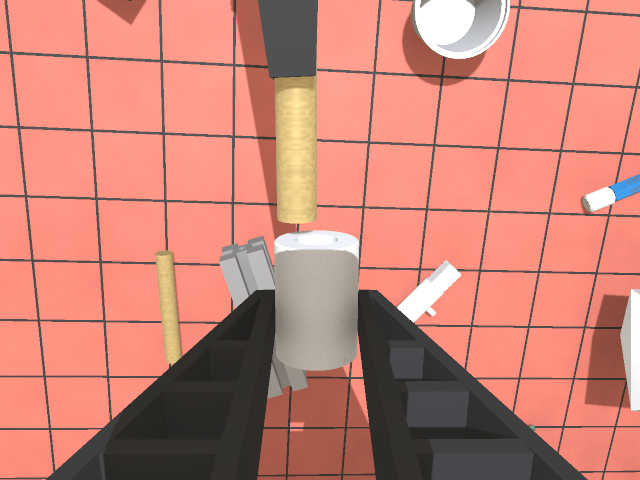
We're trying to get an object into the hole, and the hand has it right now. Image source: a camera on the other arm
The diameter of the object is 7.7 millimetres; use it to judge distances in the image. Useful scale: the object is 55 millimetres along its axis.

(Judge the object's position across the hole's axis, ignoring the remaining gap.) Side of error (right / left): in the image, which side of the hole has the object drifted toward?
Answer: Left
